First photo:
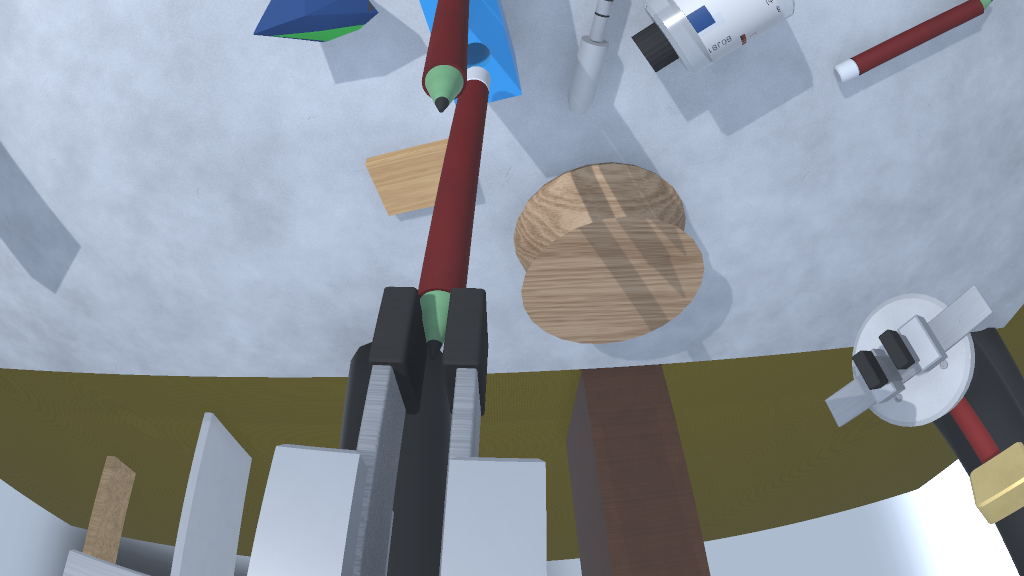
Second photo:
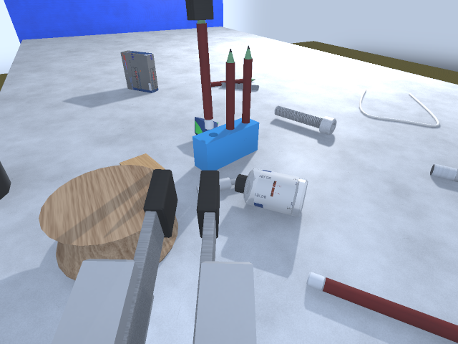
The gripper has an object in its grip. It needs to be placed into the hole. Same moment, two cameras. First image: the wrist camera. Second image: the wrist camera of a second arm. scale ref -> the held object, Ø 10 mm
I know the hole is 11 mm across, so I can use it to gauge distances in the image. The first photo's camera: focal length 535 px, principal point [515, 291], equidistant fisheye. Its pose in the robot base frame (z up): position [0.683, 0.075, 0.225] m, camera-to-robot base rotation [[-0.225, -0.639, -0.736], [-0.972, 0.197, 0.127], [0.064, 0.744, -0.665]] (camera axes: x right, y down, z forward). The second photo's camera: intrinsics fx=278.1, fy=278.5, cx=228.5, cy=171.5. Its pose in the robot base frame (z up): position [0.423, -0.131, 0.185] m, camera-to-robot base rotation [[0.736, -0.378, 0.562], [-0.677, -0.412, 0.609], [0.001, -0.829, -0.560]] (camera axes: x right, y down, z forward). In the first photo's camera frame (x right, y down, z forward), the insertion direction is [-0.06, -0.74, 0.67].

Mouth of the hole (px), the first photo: [475, 56]
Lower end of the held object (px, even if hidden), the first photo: [476, 77]
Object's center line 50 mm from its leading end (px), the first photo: [463, 153]
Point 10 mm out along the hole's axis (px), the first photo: [475, 66]
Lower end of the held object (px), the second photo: [209, 128]
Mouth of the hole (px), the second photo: [213, 134]
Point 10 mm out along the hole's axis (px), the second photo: [213, 126]
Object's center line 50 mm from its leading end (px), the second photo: [206, 83]
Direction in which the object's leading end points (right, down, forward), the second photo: [0.04, 0.87, 0.50]
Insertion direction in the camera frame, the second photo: [0.00, 0.83, 0.56]
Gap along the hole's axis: 9.1 mm
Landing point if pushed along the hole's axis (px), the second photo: [209, 135]
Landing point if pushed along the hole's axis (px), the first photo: [476, 67]

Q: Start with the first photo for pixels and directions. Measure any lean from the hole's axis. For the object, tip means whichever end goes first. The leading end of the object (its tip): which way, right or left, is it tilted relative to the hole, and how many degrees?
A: Right, 5°

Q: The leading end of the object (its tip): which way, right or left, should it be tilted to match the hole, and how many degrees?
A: Left, 5°

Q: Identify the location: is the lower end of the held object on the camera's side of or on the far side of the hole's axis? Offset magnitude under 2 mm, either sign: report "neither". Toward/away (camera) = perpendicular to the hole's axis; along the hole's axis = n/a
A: Far side

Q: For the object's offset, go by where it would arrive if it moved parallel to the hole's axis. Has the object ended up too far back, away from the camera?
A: Yes

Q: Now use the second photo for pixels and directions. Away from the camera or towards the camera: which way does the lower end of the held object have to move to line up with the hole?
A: Away

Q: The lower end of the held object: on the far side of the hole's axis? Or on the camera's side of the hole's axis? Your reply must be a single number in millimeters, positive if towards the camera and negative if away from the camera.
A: 2.2
